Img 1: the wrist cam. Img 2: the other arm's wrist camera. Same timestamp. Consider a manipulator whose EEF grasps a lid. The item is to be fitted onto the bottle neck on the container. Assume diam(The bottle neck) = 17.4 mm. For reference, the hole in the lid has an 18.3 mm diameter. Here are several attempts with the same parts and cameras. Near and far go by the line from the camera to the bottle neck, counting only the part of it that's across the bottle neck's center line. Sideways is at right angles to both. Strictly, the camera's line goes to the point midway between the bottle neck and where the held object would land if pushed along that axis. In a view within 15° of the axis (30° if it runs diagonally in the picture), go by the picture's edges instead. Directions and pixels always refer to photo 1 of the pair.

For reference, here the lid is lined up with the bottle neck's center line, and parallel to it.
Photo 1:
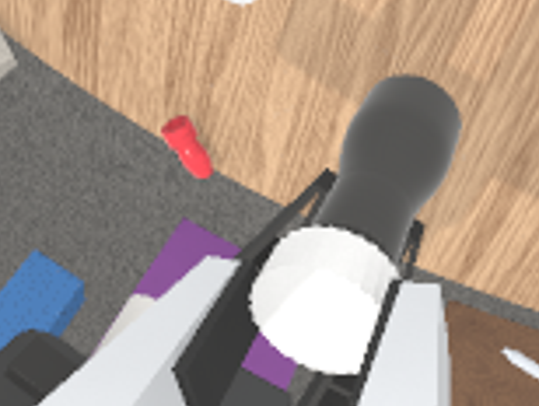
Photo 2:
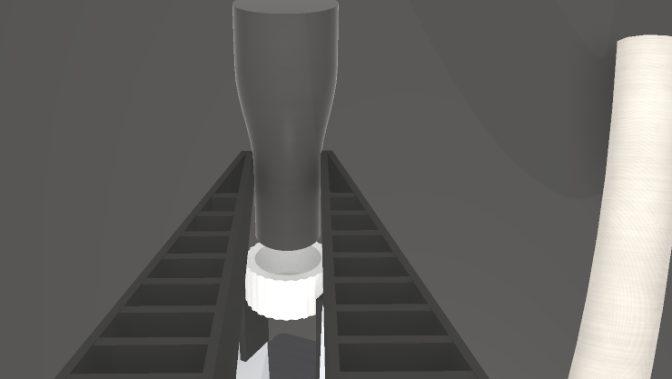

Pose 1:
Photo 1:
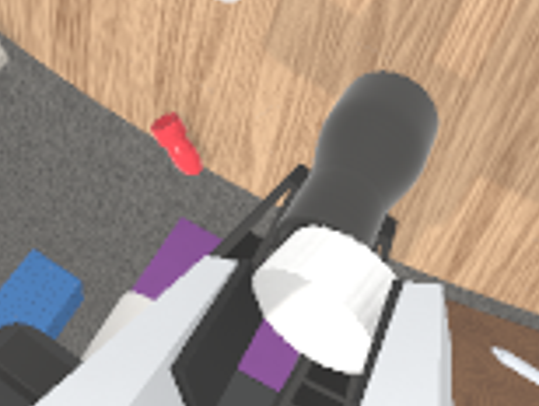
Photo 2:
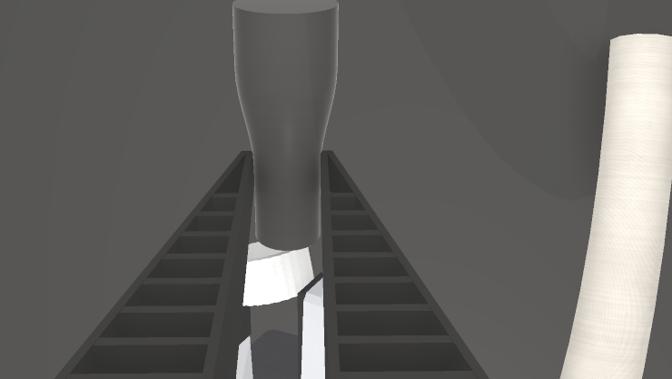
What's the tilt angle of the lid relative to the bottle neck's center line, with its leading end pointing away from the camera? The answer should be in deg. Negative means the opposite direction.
-15.9

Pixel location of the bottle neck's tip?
(316,254)

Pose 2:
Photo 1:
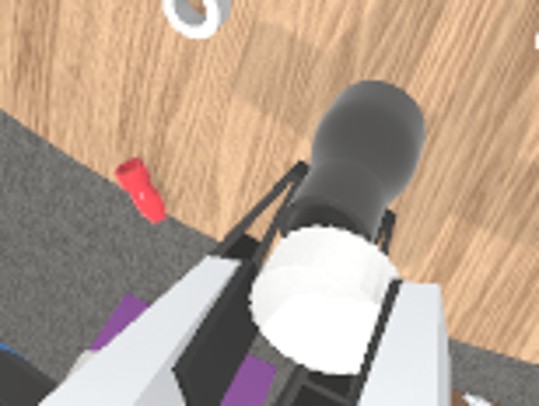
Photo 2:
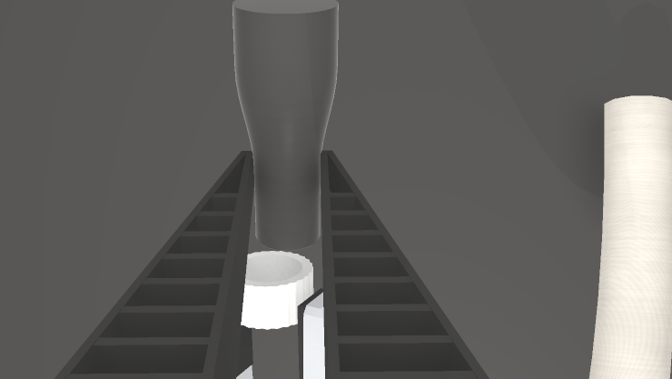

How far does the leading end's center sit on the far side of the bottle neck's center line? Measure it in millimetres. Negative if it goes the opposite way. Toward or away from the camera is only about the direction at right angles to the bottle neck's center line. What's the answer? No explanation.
1.9

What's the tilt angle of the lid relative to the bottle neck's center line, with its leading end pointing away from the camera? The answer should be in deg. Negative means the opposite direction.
-7.2

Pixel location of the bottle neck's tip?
(324,237)

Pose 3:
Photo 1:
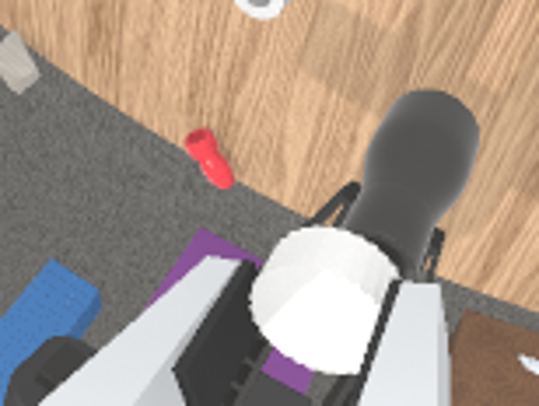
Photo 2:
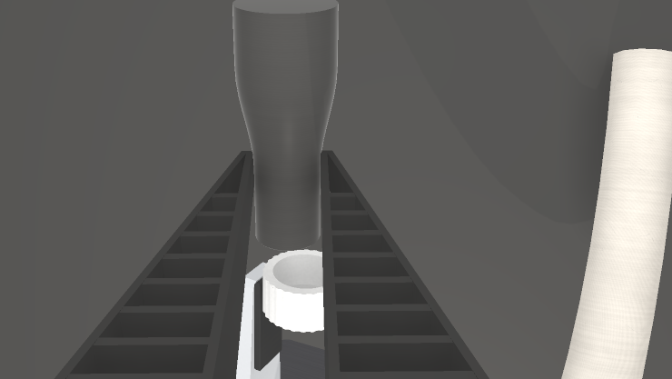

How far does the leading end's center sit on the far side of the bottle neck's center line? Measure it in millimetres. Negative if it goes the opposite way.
-4.0

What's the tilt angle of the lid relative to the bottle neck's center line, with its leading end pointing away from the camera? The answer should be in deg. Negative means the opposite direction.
-0.1

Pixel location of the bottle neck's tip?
(371,266)

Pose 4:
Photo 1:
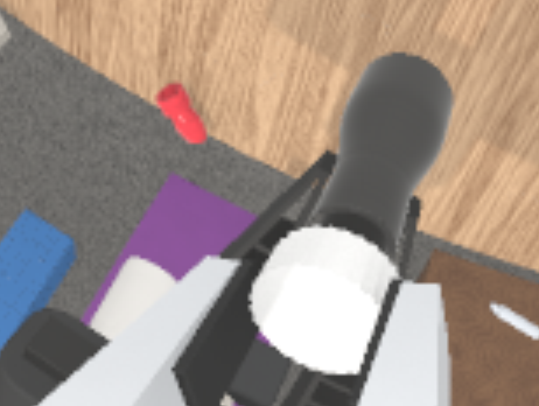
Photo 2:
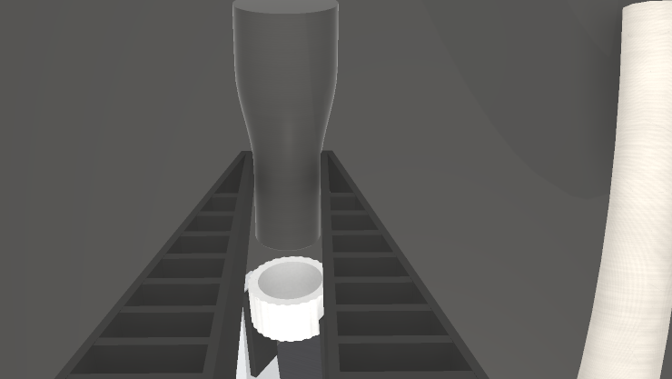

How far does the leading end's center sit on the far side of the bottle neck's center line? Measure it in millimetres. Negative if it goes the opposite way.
-3.1

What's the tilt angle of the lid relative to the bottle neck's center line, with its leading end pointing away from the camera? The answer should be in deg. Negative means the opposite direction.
3.1

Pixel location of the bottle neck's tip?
(351,240)
